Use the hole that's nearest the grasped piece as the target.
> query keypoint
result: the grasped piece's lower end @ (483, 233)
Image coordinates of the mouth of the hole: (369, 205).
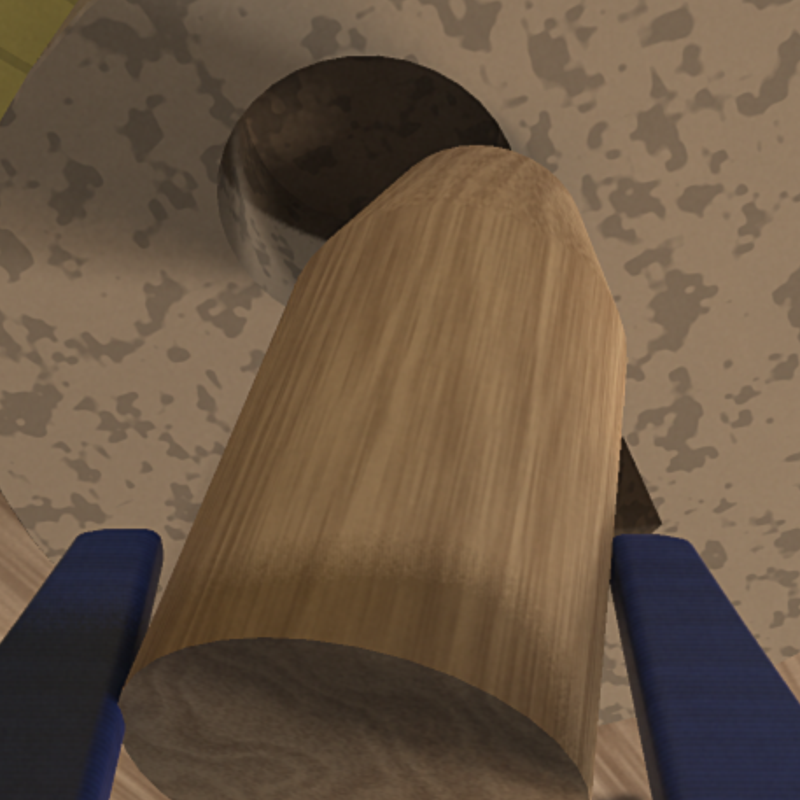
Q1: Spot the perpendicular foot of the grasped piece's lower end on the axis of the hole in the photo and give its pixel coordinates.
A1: (368, 222)

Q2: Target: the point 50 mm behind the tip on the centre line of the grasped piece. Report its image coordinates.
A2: (363, 720)

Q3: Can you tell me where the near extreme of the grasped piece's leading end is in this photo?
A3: (481, 145)

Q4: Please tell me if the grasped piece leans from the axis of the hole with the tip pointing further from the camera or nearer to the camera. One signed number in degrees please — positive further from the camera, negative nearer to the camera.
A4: -6

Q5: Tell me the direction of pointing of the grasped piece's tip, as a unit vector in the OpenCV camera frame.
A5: [0.18, -0.70, 0.69]

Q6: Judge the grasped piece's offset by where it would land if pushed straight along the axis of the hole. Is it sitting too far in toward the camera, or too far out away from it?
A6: Too far out away from it

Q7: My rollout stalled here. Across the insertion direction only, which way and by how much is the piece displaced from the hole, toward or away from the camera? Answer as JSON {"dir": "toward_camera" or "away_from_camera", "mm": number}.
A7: {"dir": "away_from_camera", "mm": 1.6}

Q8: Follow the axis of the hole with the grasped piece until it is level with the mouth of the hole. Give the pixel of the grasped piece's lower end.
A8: (481, 215)

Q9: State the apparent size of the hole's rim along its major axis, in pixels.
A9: 303 px

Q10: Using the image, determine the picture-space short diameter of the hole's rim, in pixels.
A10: 273 px
